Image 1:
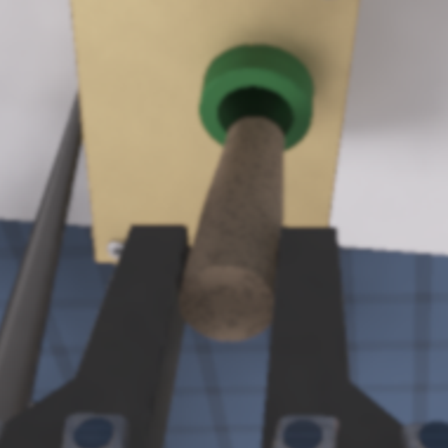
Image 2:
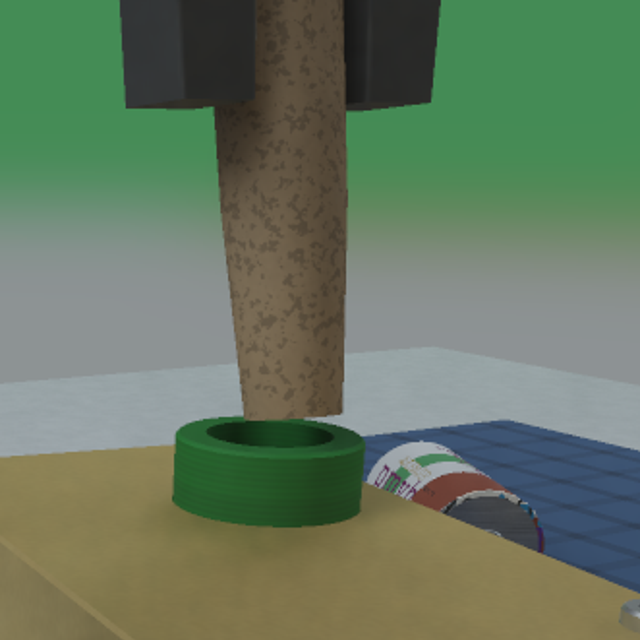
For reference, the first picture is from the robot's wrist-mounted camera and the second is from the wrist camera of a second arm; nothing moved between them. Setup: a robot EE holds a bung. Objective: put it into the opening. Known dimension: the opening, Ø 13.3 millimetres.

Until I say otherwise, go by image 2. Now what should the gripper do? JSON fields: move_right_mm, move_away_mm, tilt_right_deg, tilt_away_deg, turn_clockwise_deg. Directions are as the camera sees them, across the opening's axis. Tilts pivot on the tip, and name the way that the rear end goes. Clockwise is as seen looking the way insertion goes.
{"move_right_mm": -2.3, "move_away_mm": 3.0, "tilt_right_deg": 6, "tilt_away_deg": -8, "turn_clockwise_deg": 0}
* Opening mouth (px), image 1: (255, 116)
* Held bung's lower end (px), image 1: (255, 142)
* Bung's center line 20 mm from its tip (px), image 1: (244, 208)
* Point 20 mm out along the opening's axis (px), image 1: (245, 197)
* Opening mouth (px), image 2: (269, 433)
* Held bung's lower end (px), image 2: (293, 416)
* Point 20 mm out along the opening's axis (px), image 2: (281, 241)
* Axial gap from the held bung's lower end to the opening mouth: 0.003 m
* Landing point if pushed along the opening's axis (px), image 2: (291, 440)
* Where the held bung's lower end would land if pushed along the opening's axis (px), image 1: (256, 132)
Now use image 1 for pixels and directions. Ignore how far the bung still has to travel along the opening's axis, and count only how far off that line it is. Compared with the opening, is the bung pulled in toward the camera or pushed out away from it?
Pushed out
